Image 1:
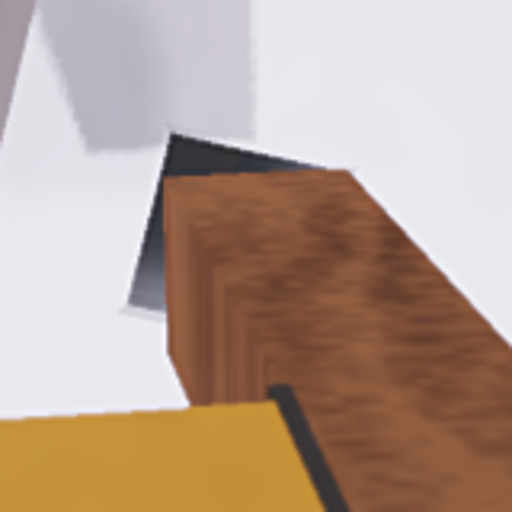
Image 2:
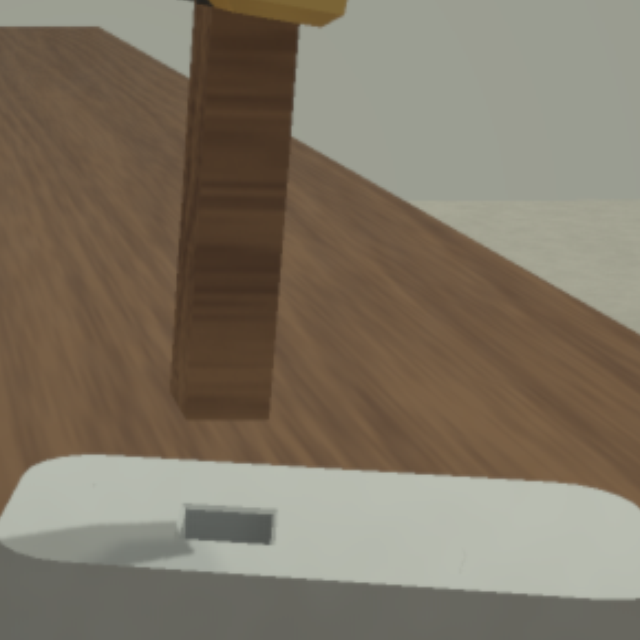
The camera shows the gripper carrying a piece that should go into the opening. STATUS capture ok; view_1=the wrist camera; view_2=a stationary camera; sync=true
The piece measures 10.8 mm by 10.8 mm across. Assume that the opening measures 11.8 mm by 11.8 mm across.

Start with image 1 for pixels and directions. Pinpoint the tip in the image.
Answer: (255, 261)
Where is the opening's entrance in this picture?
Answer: (235, 240)
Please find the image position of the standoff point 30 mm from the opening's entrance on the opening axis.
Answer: (328, 343)
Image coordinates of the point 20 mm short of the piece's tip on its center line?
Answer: (311, 348)
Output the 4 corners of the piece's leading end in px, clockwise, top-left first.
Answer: (162, 177), (346, 167), (346, 343), (166, 353)
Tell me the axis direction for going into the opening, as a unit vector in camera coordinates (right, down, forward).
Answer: [-0.01, -0.24, 0.97]
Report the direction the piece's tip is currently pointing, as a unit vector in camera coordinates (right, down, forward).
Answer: [0.02, -0.27, 0.96]
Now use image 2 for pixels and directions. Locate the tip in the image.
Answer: (218, 406)
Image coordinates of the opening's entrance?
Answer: (226, 523)
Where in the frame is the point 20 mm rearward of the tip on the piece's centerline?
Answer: (228, 256)
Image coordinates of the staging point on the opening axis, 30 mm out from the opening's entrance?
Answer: (234, 303)
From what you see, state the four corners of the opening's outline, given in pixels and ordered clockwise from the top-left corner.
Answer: (186, 504), (273, 510), (270, 543), (178, 537)
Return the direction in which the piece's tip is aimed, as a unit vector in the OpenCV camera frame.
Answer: [-0.05, 0.97, 0.22]
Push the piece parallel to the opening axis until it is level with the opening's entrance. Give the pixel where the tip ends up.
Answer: (214, 528)
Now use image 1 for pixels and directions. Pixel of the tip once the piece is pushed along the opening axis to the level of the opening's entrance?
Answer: (210, 211)
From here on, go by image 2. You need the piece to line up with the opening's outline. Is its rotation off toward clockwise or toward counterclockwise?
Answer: It's off toward counterclockwise.
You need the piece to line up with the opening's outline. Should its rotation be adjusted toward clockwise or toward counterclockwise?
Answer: It should be adjusted toward clockwise.
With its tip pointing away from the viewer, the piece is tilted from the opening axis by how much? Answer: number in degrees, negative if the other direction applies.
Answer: +1
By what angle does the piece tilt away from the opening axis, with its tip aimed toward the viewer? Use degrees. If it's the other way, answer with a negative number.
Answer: -1
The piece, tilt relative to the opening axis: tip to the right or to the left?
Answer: Left
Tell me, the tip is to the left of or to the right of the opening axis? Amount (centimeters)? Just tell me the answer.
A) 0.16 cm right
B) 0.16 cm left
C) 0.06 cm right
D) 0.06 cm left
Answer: B
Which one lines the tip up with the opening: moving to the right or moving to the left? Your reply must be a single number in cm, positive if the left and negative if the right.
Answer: -0.16
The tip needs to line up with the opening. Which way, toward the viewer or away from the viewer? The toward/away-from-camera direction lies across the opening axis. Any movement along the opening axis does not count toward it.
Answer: Away
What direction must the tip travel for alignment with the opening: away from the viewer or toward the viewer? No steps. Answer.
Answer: Away
